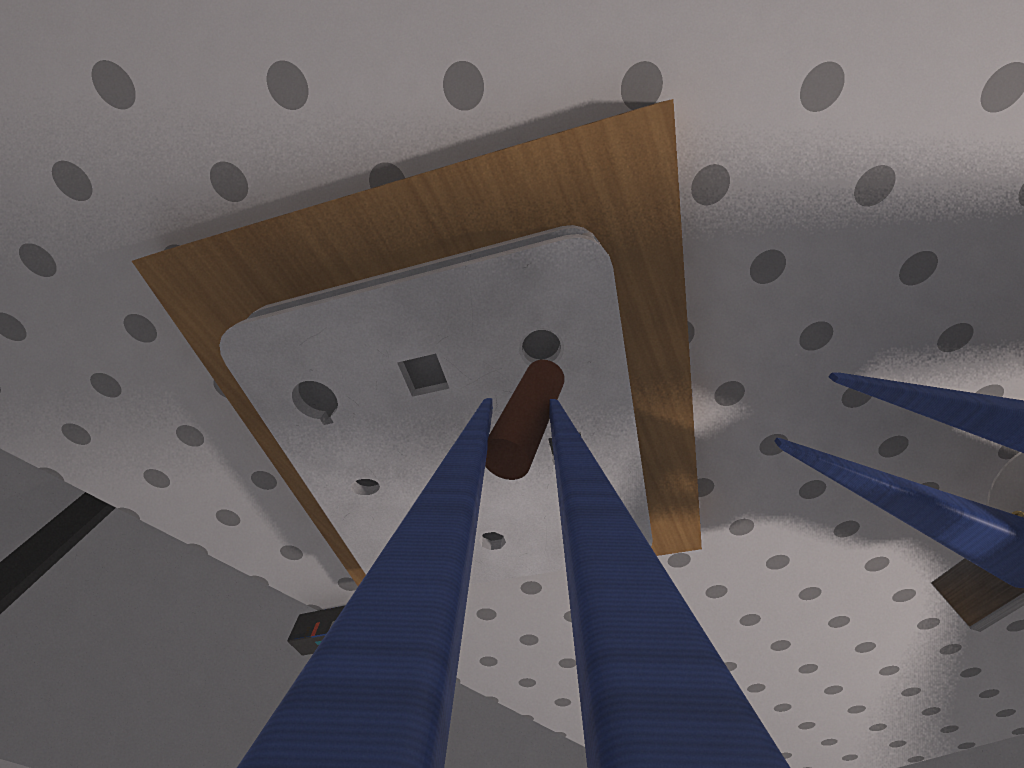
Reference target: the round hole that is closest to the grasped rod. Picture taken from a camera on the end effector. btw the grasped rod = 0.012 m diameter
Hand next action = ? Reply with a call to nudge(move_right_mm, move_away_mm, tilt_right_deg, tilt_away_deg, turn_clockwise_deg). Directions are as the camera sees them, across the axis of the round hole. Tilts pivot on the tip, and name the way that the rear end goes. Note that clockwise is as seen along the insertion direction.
nudge(-0.3, 3.2, 16, 1, 0)
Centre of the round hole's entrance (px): (541,349)
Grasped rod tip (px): (545,377)
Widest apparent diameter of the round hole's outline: 39 px
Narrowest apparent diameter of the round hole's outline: 35 px
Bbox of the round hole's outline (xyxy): [522, 331, 561, 366]
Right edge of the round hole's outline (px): (561,347)
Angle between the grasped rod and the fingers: 17 deg
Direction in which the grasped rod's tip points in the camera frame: [0.30, -0.50, 0.81]
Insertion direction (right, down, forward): [0.02, -0.50, 0.86]
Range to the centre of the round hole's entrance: 15.5 cm
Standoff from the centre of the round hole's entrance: 26 mm
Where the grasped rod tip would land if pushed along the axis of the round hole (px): (541,340)
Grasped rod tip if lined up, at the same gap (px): (544,386)
